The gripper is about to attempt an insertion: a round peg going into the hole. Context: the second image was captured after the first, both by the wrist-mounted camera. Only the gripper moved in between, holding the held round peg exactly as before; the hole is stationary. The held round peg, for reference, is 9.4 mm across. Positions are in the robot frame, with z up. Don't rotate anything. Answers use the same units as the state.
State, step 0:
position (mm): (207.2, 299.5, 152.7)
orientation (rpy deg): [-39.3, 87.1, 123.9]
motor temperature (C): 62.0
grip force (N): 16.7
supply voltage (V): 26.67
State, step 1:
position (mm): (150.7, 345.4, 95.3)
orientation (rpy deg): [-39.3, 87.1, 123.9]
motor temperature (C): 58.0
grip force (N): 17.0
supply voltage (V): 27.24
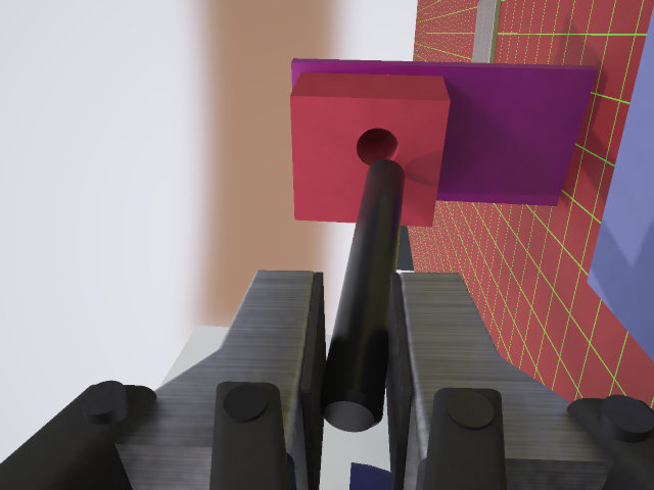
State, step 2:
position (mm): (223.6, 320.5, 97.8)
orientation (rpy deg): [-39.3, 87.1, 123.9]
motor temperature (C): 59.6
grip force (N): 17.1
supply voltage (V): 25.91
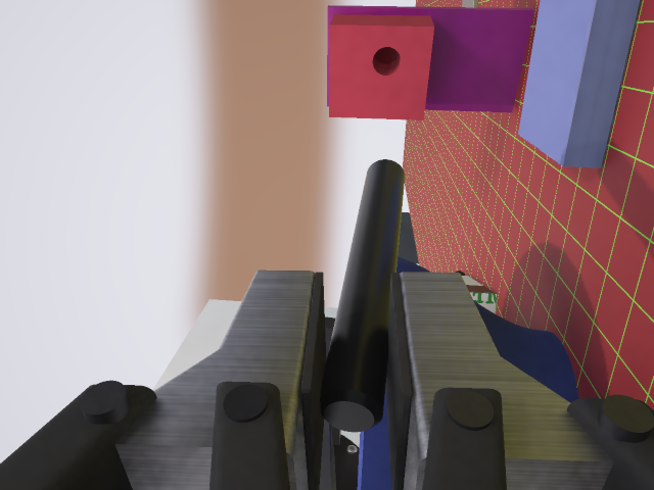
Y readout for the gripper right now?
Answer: 320.5 mm
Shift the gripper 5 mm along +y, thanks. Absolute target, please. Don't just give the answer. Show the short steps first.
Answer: Now at (223.6, 320.5, 97.8)
Move by (0.0, 5.0, 0.0)
x: 223.6 + 0.0 = 223.6
y: 320.5 + 5.0 = 325.5
z: 97.8 + 0.0 = 97.8
Answer: (223.6, 325.5, 97.8)
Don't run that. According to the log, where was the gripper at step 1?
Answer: (150.7, 345.4, 95.3)
